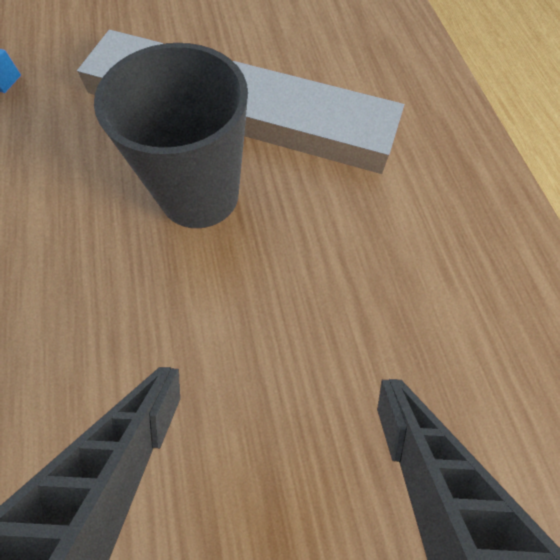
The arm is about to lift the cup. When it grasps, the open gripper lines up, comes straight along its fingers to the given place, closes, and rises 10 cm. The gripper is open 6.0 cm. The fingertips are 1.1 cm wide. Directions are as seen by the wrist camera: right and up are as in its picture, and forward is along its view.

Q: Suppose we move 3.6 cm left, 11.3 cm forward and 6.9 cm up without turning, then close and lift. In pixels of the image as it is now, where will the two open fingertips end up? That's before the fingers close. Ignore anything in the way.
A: (164, 214) and (269, 219)

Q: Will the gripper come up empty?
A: Yes

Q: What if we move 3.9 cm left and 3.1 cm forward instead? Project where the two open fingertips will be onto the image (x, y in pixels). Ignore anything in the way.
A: (94, 363) and (254, 371)

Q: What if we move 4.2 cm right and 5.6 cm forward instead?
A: (306, 351) and (444, 358)
